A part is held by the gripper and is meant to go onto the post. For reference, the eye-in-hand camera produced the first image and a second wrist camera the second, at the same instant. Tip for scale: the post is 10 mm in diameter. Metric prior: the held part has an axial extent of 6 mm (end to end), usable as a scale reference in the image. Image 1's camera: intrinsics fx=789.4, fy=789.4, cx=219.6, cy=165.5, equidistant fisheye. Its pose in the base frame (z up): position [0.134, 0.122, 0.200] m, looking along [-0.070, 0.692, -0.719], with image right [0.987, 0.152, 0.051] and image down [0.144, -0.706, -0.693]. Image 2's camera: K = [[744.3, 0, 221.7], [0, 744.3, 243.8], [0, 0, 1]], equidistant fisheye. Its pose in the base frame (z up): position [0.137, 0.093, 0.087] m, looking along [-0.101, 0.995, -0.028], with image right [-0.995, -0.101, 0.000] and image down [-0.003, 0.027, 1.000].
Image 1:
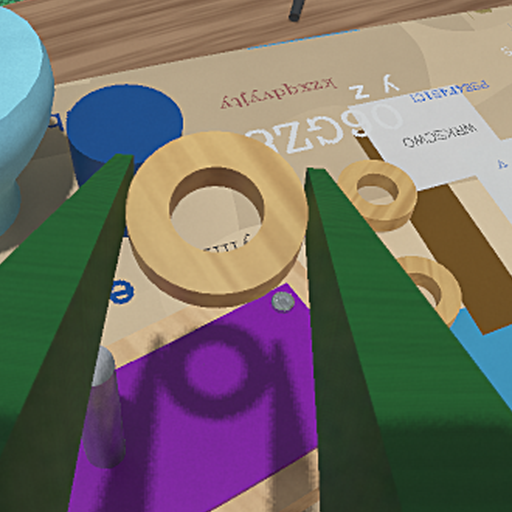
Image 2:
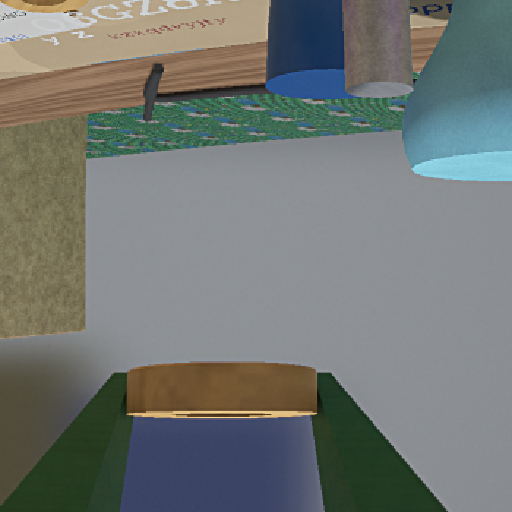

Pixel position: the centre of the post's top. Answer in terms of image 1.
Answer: [90, 364]
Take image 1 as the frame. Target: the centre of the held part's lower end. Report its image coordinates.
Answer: [215, 226]
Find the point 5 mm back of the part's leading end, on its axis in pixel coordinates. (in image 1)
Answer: [216, 212]
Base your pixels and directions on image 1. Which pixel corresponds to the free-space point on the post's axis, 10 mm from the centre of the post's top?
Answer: [85, 338]
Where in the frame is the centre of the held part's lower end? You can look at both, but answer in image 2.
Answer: [222, 372]
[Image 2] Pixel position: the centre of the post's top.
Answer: [379, 90]
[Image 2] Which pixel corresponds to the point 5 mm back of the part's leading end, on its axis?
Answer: [222, 405]
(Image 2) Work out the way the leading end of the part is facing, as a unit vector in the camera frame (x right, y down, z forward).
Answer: [0.00, -0.96, 0.27]
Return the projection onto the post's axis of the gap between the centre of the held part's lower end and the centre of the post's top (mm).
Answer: 41
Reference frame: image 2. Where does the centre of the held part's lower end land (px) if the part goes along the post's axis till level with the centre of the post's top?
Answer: [222, 94]
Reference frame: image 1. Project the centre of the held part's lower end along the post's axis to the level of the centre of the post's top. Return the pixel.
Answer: [206, 356]
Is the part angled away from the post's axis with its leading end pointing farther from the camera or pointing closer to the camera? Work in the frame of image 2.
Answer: farther
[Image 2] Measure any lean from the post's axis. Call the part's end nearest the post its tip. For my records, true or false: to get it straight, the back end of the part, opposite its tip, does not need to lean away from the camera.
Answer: False
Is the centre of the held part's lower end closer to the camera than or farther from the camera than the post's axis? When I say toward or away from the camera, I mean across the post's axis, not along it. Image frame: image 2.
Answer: farther
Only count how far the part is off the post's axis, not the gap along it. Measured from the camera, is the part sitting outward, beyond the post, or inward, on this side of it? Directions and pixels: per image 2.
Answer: Outward
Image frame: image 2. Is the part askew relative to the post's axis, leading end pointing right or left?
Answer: left
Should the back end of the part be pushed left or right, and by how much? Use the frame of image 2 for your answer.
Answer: Left, 1.7°
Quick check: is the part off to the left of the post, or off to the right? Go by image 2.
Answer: It's off to the left.
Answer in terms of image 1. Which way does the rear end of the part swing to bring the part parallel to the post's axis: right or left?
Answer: right
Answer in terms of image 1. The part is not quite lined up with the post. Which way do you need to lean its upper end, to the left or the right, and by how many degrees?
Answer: To the right, 2.3°
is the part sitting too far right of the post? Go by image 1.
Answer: yes
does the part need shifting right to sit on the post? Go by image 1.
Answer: no
